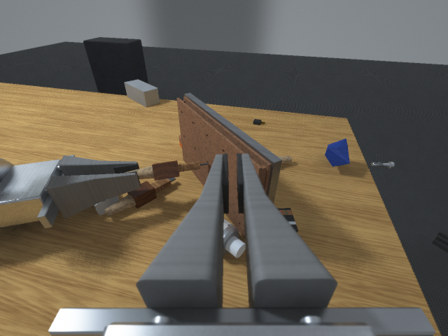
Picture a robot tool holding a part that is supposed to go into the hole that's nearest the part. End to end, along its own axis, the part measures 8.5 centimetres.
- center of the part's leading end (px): [207, 163]
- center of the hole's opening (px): [208, 163]
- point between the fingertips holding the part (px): [139, 174]
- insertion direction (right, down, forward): [0.86, -0.29, 0.41]
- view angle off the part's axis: 84°
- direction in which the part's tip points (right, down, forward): [0.97, -0.15, 0.17]
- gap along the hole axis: 1.2 mm
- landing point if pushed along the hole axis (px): [208, 163]

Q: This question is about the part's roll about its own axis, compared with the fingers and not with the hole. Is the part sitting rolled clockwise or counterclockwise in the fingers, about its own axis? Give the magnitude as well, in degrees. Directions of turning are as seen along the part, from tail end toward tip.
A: Unclear from this view: somewhere between 22° clockwise and 42° counterclockwise. A closer look or another angle would help.

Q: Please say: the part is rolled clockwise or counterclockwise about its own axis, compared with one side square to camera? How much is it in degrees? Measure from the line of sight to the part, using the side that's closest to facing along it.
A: Unclear from this view: somewhere between 58° clockwise and 7° counterclockwise. I'd look again from closer, or from another side.

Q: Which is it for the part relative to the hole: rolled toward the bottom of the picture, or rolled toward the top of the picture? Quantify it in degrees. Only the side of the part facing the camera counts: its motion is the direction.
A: Can't tell exactly from this view: somewhere between 40° up and 25° down. A closer look or another angle would help.

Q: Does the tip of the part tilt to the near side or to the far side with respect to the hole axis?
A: near side

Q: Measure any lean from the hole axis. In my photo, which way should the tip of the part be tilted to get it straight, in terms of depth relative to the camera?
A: Away from the camera

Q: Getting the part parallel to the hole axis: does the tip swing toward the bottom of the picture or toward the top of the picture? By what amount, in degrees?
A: up, 9°

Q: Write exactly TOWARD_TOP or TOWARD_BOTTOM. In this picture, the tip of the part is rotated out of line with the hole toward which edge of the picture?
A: TOWARD_BOTTOM

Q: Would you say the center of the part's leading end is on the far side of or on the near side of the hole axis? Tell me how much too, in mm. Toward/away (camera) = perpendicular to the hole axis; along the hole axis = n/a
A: Hard to tell from this view: probably between 6.0 mm to the near side and 7.0 mm to the far side. A closer look or another angle would help.
